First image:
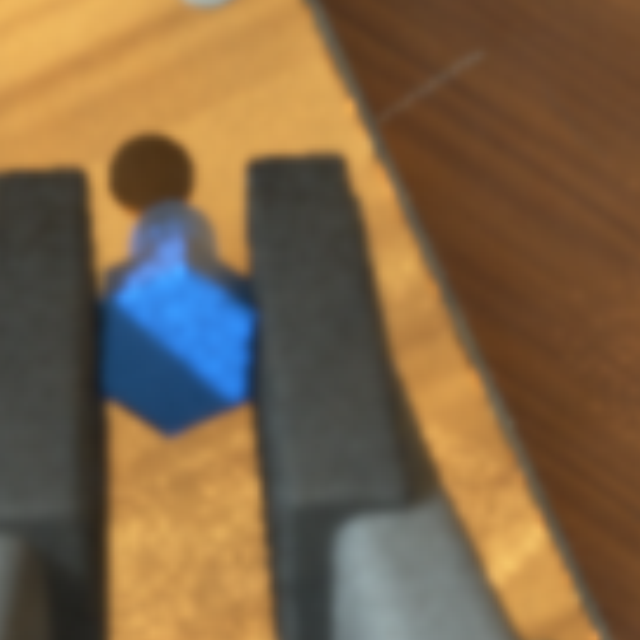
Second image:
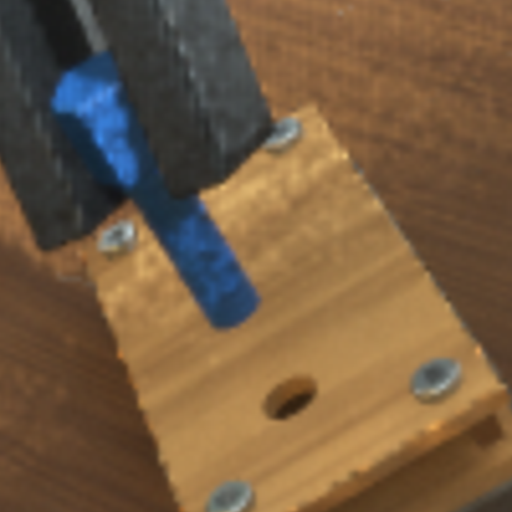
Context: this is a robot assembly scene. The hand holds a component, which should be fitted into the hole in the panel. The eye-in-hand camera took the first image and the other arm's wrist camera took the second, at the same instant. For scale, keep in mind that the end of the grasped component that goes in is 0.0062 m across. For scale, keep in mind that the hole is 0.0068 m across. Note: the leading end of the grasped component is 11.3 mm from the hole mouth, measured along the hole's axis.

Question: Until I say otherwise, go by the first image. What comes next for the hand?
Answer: Move the component 2 mm left and 3 mm up in the image. Then guide it straight in.
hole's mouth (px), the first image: [151, 177]
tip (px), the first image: [173, 243]
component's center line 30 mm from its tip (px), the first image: [175, 349]
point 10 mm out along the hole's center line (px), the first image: [151, 201]
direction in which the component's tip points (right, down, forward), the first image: [0.01, -0.23, 0.97]
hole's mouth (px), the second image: [289, 397]
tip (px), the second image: [234, 310]
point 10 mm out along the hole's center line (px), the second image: [249, 332]
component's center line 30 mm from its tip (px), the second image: [97, 88]
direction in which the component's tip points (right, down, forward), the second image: [0.48, 0.60, 0.64]
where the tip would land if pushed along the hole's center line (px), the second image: [280, 384]
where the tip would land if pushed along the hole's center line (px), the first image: [172, 213]
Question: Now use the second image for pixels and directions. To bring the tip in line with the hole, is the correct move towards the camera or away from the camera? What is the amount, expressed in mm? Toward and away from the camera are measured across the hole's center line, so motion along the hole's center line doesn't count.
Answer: towards, 3 mm
